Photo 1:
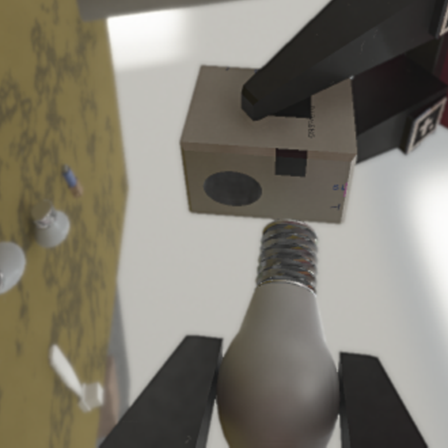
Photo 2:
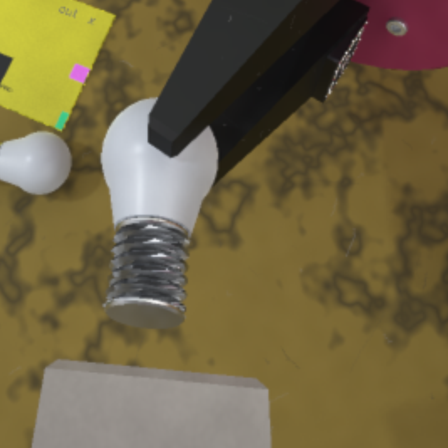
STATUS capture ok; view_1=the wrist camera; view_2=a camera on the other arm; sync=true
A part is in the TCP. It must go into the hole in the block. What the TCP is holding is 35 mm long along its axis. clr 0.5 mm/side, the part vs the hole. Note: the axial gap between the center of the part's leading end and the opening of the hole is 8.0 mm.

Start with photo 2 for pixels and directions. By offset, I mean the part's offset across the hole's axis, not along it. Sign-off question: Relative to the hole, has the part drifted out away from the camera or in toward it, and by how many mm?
In toward the camera, 12.9 mm

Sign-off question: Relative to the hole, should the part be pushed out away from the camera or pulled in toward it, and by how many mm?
Out away from the camera, 12.9 mm

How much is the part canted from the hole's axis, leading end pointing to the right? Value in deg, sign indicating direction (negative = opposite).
-1

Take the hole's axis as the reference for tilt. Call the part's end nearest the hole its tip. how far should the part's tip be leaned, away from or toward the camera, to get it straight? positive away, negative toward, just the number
+2°

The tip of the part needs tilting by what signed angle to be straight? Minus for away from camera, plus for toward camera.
-2°

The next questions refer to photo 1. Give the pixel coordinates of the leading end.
(290, 234)

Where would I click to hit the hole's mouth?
(232, 189)

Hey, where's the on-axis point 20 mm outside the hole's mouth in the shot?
(217, 291)

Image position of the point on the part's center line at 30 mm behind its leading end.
(274, 433)

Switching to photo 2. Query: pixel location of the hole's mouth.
(148, 401)

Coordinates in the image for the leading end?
(144, 316)

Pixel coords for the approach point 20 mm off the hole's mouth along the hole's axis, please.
(158, 258)

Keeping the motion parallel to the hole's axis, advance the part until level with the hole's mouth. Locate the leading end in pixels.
(138, 384)

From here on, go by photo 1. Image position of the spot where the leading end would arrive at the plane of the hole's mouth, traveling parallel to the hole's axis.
(291, 197)
